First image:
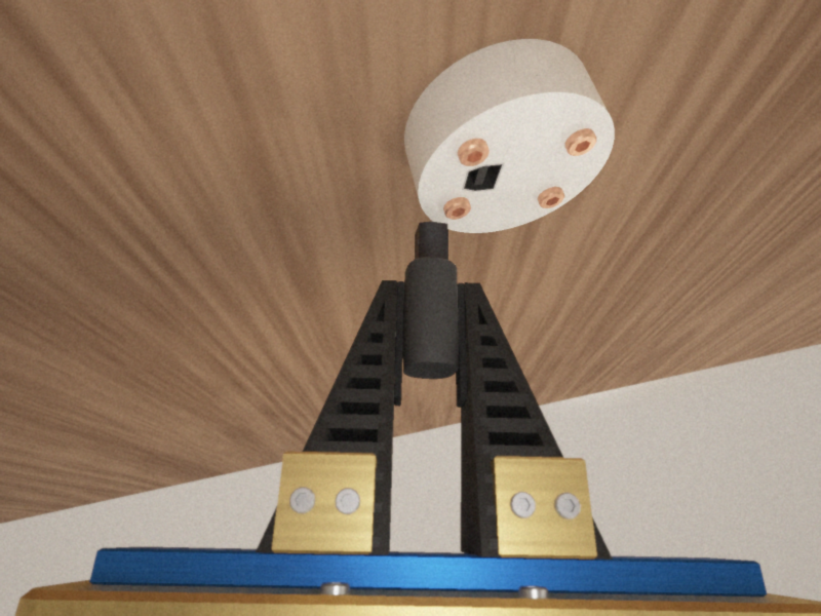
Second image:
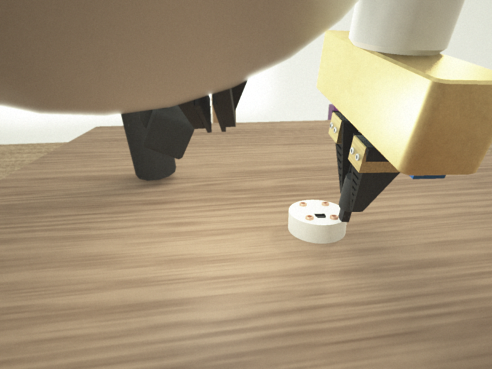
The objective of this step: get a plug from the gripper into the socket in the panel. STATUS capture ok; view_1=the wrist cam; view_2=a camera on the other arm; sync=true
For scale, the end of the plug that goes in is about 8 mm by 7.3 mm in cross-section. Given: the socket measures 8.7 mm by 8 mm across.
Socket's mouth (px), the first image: (482, 178)
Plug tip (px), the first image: (430, 229)
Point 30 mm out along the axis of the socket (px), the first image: (519, 286)
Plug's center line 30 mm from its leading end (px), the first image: (430, 336)
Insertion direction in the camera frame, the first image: [-0.21, -0.88, 0.42]
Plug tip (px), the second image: (344, 219)
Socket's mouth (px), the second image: (320, 215)
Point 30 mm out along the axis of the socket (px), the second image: (323, 181)
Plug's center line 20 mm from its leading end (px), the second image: (349, 198)
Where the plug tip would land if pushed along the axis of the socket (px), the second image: (343, 221)
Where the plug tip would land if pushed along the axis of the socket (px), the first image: (428, 222)
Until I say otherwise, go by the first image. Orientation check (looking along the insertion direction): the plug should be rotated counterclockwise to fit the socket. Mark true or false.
True
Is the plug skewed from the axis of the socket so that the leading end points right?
Yes
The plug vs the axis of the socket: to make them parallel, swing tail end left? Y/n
No
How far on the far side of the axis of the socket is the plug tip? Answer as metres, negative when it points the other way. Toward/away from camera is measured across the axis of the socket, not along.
0.0107
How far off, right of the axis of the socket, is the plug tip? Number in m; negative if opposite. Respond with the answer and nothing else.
-0.0159
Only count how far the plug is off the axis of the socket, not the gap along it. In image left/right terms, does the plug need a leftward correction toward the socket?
No
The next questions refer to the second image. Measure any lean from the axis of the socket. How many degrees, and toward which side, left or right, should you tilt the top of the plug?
6 degrees, left
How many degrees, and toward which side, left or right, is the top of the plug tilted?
6 degrees, right
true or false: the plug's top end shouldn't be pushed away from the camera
false
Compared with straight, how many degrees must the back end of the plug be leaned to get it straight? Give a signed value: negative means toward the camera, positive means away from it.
+12°
